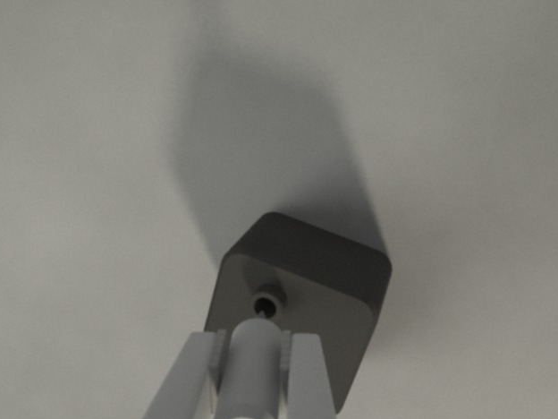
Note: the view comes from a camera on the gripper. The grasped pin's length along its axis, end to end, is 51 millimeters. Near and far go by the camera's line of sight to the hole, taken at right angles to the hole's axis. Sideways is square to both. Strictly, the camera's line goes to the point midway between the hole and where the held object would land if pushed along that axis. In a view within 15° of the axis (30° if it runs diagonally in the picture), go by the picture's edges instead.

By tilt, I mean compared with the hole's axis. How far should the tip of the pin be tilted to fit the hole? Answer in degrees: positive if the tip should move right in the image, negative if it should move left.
+12°

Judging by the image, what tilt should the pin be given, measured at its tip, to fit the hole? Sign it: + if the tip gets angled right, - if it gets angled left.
12°
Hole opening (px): (264, 308)
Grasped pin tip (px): (262, 312)
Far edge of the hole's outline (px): (259, 316)
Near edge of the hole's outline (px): (270, 299)
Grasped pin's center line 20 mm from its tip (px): (256, 351)
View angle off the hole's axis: 34°
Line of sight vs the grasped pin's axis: 30°
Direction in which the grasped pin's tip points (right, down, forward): [0.03, -0.37, 0.93]
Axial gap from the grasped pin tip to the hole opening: 2.7 mm
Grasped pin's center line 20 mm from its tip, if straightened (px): (237, 349)
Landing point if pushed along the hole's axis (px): (265, 308)
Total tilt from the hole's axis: 14°
